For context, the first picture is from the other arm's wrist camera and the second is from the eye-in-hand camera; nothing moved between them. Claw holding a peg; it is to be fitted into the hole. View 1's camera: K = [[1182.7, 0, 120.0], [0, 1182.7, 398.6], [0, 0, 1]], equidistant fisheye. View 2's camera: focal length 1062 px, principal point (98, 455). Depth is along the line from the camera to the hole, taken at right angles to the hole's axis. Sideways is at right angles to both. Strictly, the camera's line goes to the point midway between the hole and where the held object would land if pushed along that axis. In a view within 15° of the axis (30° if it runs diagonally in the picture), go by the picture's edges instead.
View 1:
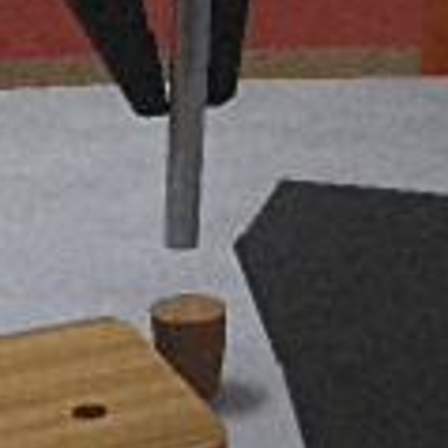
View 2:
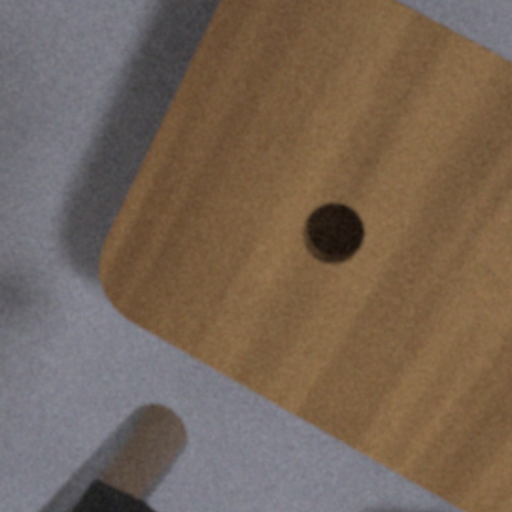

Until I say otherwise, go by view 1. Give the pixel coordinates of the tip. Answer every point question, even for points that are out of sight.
(180, 244)
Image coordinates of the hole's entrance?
(89, 411)
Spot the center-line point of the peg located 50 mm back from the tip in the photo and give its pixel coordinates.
(189, 44)
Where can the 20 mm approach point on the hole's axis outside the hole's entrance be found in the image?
(83, 341)
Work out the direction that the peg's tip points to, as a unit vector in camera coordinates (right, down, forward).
[-0.03, 0.88, 0.47]
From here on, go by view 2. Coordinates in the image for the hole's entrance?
(333, 233)
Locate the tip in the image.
(155, 435)
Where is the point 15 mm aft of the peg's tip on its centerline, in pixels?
(115, 483)
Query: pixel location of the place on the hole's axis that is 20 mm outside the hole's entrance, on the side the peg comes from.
(320, 260)
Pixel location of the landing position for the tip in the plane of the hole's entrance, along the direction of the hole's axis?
(217, 342)
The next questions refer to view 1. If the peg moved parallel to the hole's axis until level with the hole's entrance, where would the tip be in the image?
(187, 405)
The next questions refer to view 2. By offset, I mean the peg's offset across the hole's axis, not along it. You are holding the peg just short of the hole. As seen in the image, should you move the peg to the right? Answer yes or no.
Yes
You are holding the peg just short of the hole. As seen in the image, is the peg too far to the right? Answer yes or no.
No
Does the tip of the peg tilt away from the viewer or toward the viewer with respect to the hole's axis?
Toward
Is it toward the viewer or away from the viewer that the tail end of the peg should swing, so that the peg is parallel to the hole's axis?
Toward
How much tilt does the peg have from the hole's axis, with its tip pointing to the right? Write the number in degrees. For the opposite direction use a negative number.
3
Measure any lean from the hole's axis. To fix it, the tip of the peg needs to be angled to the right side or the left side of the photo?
It needs to be angled to the left side.
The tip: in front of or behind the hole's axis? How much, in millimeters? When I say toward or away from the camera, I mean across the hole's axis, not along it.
Behind, 24.6 mm
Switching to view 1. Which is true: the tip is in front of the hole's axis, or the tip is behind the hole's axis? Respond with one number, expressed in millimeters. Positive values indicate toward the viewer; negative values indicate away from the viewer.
-0.4
